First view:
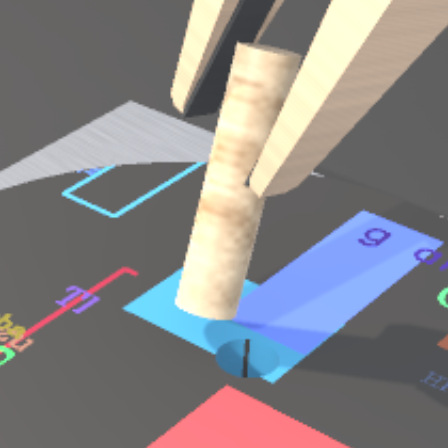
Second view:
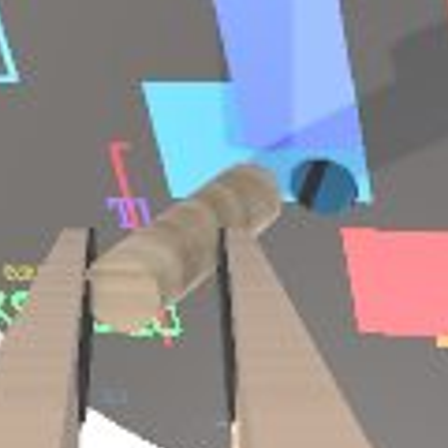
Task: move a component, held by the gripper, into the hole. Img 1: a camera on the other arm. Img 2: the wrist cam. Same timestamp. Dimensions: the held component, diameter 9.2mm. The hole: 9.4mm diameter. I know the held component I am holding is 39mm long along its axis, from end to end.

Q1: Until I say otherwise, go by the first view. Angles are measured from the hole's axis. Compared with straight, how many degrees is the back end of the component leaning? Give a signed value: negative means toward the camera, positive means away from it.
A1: +19°
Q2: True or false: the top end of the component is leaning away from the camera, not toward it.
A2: True
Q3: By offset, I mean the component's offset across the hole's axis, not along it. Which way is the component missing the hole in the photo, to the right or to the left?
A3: It's missing it to the left.
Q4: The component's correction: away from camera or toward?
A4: Toward the camera.
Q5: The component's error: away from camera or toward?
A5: Away from the camera.
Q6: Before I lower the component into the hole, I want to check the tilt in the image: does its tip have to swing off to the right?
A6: Yes
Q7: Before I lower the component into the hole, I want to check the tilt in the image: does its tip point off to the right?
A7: No
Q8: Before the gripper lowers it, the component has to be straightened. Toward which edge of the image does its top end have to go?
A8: Left
